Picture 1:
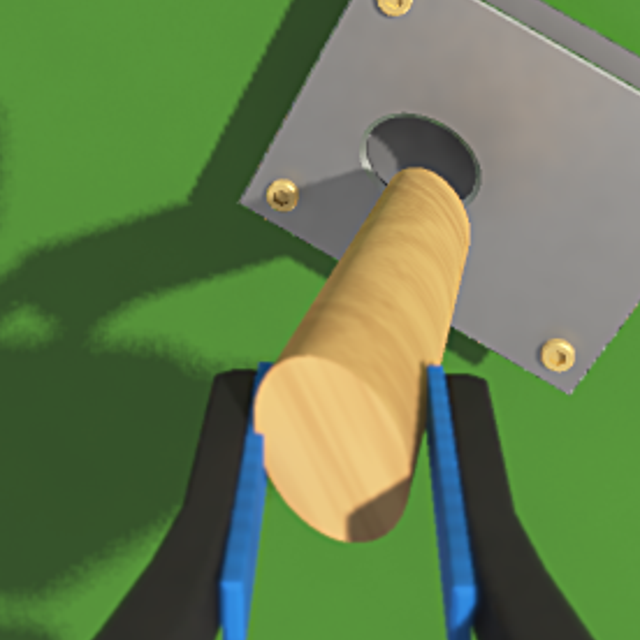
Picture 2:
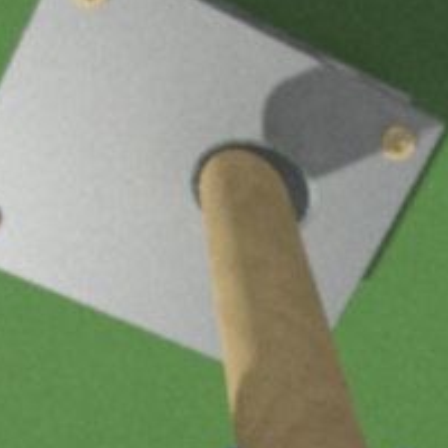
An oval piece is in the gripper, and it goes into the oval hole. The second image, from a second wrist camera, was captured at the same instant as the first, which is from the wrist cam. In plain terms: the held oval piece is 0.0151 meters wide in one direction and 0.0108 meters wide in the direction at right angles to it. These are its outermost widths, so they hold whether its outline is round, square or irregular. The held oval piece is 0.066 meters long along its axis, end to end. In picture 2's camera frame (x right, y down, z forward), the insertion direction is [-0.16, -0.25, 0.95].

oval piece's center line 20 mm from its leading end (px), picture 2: (263, 277)

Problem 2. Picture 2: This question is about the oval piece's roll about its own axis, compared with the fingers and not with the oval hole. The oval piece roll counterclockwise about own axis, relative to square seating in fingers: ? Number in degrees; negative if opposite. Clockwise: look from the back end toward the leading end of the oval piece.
+27
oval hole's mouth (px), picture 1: (419, 164)

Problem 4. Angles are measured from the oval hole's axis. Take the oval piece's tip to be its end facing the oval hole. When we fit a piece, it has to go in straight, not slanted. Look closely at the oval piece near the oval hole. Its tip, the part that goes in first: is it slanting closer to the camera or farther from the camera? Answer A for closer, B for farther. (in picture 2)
A

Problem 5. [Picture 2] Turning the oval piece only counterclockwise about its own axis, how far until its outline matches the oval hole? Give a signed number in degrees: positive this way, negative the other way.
+33

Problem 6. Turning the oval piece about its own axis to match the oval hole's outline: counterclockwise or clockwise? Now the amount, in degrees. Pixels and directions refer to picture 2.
33 degrees counterclockwise
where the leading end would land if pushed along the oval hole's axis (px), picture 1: (437, 183)

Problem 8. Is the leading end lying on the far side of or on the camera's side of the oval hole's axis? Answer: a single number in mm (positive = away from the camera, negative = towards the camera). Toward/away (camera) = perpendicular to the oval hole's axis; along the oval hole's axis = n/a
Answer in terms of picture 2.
-3.5

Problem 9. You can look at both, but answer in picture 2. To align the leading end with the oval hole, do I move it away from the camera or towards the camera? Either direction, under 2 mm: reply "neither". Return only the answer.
away
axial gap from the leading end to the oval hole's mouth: 13.0 mm
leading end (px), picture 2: (245, 199)
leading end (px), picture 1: (426, 219)
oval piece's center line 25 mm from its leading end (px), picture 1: (402, 277)
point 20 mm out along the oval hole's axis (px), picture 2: (272, 235)
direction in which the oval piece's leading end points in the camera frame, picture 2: [-0.15, -0.41, 0.90]
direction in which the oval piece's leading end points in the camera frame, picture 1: [0.19, -0.13, 0.97]
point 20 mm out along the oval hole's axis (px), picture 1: (400, 221)

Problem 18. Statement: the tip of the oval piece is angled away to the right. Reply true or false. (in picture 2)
true
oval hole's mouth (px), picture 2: (254, 191)
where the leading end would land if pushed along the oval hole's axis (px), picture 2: (236, 173)
